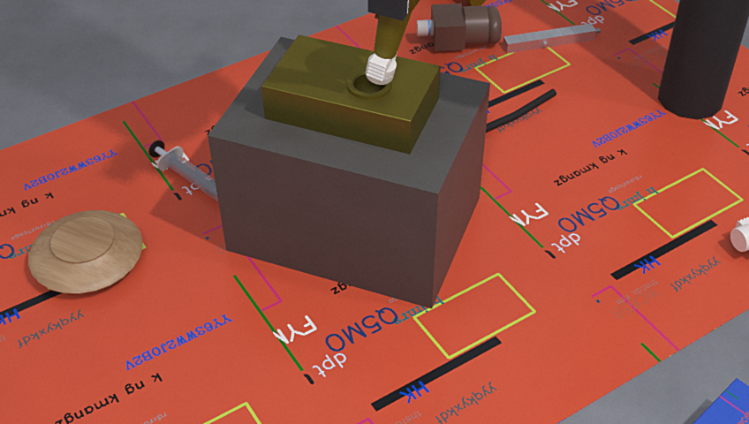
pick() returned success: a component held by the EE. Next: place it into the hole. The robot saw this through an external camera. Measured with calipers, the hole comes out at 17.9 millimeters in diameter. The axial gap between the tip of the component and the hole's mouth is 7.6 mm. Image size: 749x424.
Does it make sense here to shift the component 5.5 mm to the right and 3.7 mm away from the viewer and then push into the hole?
Not yet. That move goes the wrong way. Tilt the component's upper end 10.8° to the left and 4.3° away from the viewer, pivoting on its bottom. Shift the component 5.5 mm to the left and 3.7 mm away from the viewer. Then push it straight in.
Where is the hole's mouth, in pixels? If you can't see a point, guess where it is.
(369, 82)
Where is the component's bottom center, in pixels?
(379, 75)
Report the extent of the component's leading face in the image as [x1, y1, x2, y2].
[365, 66, 392, 84]
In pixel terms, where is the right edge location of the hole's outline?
(385, 82)
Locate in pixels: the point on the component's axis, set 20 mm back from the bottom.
(385, 48)
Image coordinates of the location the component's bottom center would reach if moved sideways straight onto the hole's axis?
(369, 71)
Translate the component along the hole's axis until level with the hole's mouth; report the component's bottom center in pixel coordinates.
(379, 86)
